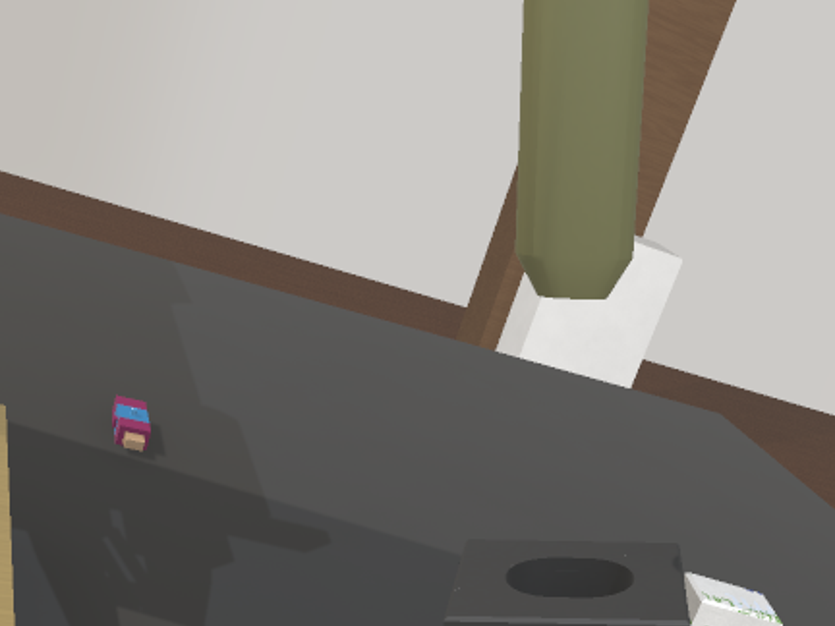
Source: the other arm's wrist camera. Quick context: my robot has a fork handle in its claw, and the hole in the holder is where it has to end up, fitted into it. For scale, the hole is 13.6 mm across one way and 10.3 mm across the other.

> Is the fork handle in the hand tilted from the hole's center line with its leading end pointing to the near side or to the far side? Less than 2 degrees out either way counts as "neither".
Near side
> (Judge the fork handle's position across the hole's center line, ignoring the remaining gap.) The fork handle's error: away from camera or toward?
Away from the camera.
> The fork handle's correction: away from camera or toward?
Toward the camera.
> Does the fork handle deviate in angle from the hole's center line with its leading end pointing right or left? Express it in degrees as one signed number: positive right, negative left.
-2
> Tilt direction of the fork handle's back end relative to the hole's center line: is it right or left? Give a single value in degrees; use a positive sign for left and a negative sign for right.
-2
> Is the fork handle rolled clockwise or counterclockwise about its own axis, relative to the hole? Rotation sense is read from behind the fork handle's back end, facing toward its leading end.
Counterclockwise
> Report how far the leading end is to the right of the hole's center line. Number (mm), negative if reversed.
0.0
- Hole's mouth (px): [569, 576]
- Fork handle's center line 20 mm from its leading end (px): [582, 81]
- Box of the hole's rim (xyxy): [505, 557, 633, 597]
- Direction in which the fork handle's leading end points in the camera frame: [-0.05, 0.95, 0.30]
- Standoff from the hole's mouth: 28.5 mm
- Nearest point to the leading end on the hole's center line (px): [572, 305]
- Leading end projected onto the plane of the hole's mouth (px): [570, 560]
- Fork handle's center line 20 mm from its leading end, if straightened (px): [574, 80]
